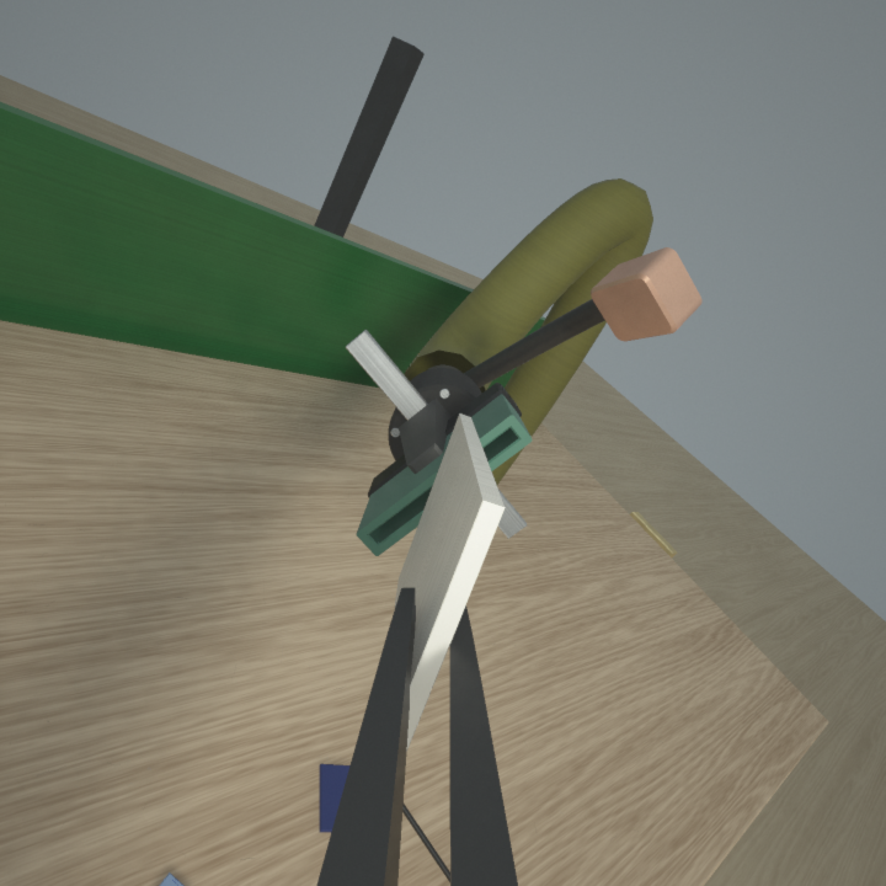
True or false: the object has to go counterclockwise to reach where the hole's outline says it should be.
False.
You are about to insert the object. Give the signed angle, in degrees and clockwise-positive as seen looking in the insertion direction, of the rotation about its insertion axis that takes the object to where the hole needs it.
+31°
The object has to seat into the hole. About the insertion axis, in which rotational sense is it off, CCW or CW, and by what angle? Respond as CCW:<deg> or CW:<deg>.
CCW:31
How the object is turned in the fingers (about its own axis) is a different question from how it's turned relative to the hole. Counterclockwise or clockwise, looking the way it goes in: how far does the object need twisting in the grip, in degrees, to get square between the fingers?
counterclockwise, 20 degrees
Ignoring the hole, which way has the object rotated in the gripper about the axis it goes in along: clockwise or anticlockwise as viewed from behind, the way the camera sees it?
clockwise
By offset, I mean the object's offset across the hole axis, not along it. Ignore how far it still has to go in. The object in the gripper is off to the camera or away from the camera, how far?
Away from the camera, 3.0 mm.
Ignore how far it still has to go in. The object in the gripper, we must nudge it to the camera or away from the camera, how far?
To the camera, 3.0 mm.
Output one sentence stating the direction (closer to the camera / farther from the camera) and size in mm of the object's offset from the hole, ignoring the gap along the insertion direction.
The object is 3.0 mm farther from the camera.
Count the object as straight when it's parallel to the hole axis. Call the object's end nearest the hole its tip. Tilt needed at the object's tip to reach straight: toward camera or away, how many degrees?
Toward, 3°
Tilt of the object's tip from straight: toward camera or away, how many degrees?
Away, 3°
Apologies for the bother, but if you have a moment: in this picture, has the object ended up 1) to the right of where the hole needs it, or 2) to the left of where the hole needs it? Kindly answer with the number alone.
2
